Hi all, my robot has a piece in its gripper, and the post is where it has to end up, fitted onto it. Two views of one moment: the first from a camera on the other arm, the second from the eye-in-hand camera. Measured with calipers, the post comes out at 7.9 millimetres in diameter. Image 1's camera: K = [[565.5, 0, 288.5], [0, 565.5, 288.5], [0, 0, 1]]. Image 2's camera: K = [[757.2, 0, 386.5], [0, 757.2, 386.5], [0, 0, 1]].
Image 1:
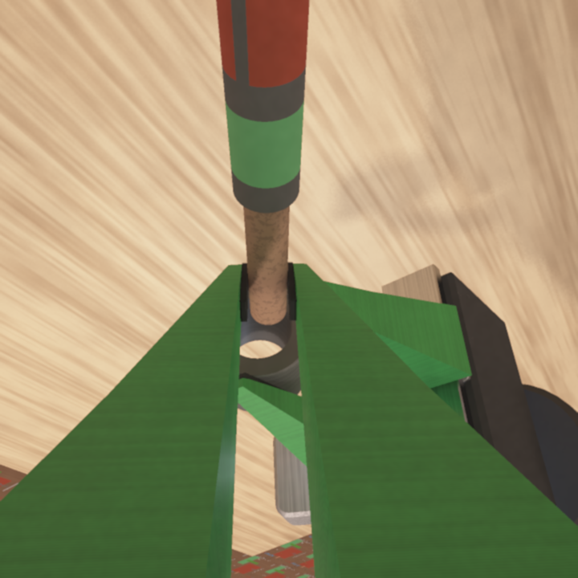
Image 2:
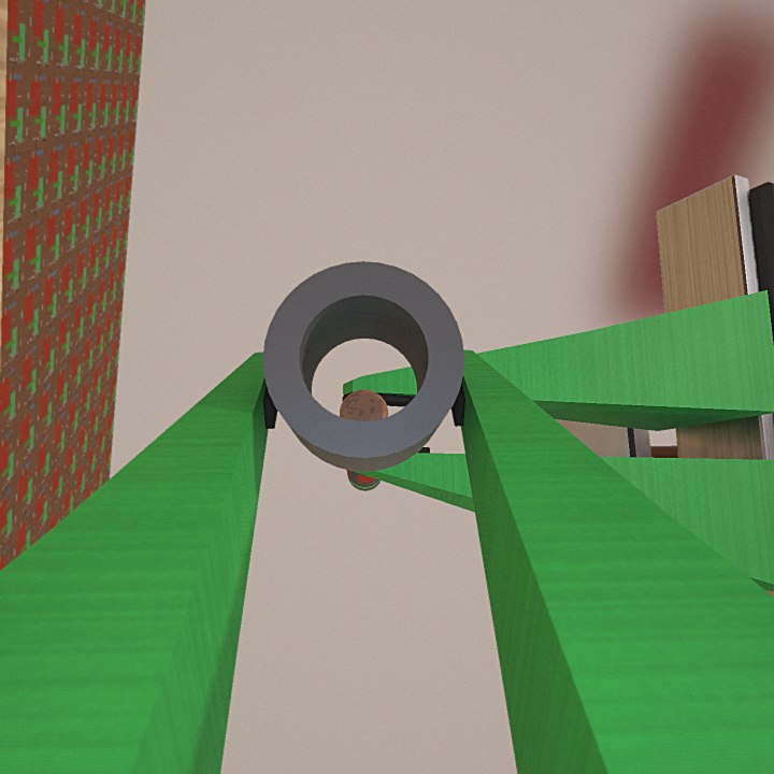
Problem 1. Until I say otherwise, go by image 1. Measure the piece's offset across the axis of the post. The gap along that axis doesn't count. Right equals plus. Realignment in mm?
2.5 mm
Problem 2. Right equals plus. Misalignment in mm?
-2.5 mm
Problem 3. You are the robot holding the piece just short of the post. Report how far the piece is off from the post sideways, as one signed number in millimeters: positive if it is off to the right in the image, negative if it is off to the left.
-2.5 mm
